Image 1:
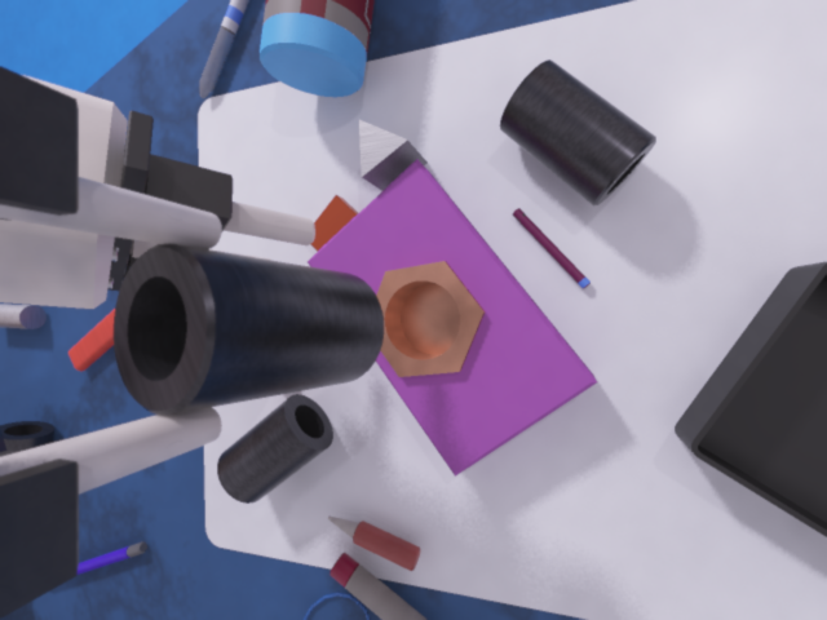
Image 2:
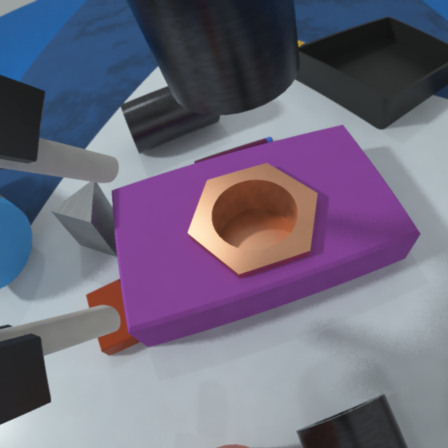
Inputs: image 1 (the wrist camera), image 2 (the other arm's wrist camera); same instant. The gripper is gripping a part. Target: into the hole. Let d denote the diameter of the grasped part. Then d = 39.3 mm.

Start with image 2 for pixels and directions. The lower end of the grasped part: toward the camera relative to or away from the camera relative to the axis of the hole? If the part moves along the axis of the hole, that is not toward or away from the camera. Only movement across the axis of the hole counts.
toward

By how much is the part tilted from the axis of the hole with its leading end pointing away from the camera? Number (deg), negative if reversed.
9

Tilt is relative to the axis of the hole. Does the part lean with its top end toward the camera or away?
toward

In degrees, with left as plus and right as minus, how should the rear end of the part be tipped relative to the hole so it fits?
-7°

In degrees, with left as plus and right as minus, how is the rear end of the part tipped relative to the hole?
+7°

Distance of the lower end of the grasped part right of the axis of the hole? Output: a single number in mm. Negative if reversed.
-2

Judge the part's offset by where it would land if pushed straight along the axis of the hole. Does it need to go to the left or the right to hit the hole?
right

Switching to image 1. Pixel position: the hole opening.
(421, 320)

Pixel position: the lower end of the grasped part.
(338, 327)

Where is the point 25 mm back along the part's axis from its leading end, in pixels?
(285, 327)

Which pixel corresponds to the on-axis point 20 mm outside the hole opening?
(408, 321)

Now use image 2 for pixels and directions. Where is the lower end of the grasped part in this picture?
(233, 67)

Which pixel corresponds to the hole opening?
(254, 212)

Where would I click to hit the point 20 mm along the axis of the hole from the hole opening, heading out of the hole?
(251, 185)

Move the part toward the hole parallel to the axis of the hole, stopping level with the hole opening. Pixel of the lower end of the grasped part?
(251, 221)

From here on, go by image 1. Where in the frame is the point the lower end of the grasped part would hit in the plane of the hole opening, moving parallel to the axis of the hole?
(411, 321)

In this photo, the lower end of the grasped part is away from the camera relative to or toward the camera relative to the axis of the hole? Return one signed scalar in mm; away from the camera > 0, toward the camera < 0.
5

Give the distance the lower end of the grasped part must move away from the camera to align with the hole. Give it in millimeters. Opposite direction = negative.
-5
